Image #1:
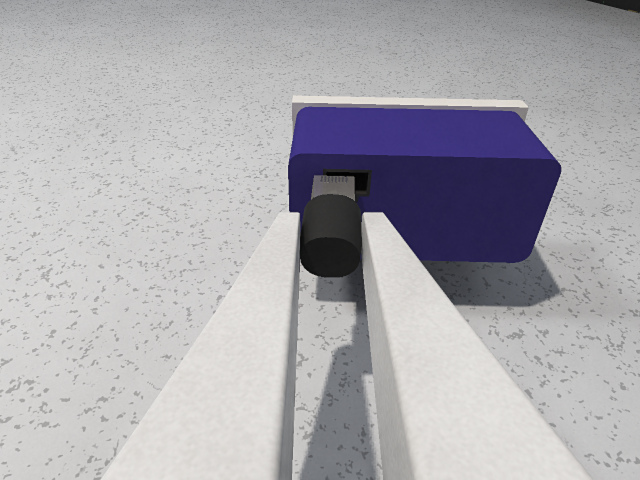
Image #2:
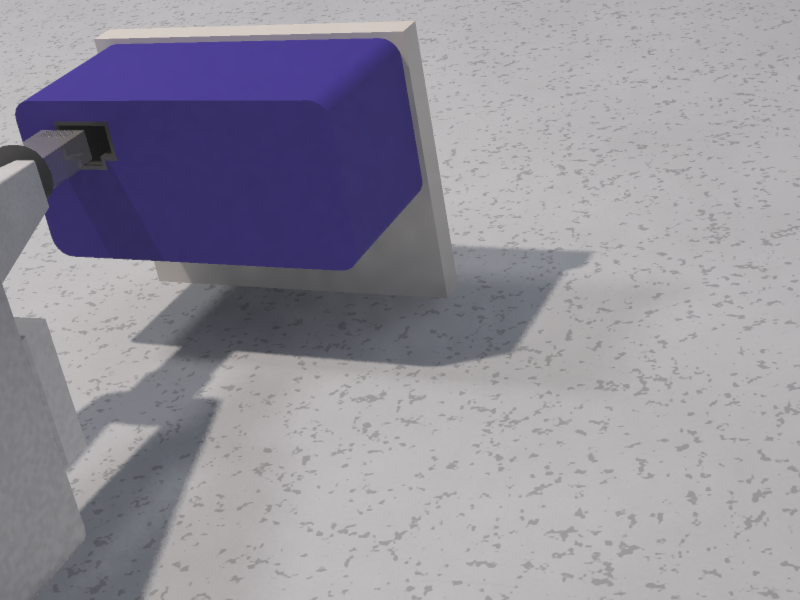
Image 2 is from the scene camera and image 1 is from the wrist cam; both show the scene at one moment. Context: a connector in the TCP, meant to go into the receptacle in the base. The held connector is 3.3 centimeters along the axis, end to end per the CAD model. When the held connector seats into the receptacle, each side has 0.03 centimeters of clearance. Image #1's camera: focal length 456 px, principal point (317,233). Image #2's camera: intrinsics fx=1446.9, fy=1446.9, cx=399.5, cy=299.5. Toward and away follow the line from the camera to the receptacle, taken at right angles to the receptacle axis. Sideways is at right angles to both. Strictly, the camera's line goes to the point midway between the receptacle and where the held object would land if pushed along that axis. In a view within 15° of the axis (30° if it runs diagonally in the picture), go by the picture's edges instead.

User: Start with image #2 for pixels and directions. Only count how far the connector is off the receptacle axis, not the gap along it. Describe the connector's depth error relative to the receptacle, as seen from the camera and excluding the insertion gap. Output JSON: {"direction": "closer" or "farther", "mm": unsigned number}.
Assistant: {"direction": "farther", "mm": 3}
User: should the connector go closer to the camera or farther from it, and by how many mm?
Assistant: closer to the camera, 3 mm
